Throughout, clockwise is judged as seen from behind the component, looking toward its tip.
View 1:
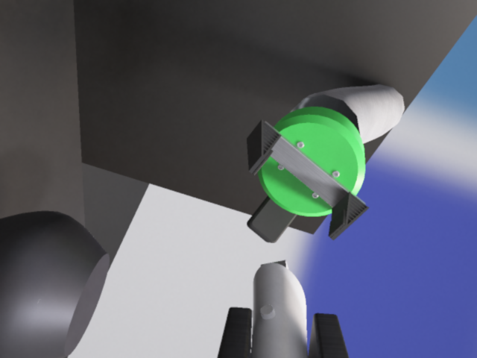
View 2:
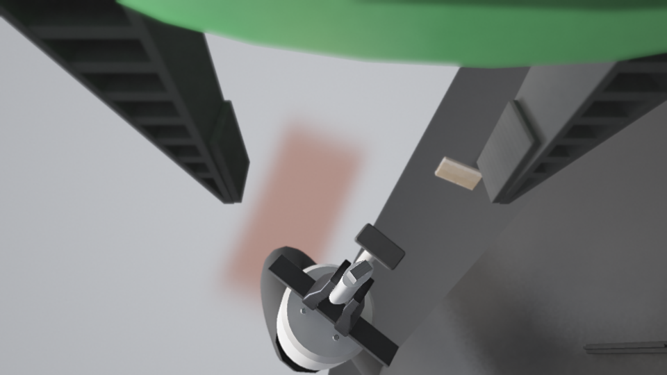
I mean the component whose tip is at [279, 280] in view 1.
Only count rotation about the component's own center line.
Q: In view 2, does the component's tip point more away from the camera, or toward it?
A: Toward
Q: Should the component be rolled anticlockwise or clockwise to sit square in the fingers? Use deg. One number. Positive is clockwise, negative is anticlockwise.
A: 17
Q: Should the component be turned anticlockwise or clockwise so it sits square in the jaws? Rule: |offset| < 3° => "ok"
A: Clockwise
